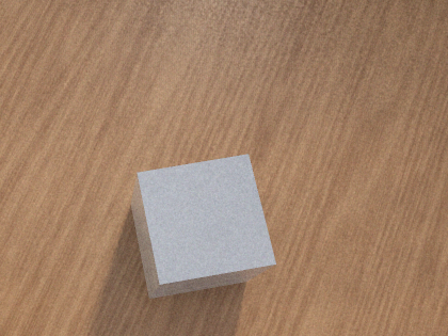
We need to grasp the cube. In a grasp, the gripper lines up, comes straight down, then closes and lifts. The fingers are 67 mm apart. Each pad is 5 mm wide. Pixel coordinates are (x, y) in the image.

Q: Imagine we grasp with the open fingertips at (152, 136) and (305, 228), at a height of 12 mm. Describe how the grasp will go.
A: It slips out as the fingers close.
